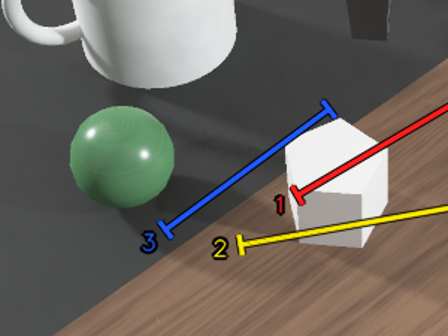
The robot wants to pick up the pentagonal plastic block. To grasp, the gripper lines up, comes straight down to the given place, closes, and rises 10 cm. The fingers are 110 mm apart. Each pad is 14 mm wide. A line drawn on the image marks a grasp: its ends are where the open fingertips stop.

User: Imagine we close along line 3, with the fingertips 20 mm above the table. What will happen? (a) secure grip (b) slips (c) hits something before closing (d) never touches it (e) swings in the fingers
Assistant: d
